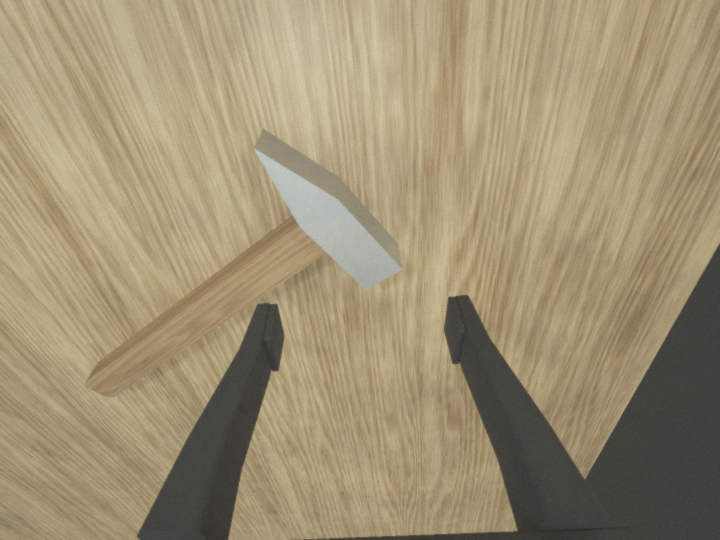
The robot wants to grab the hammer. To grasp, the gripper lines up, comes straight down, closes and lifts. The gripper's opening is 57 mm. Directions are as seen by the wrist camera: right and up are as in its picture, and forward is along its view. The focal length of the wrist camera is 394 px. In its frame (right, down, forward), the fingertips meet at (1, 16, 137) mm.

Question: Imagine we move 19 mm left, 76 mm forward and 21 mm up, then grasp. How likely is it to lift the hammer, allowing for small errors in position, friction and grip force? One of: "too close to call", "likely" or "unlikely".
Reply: unlikely
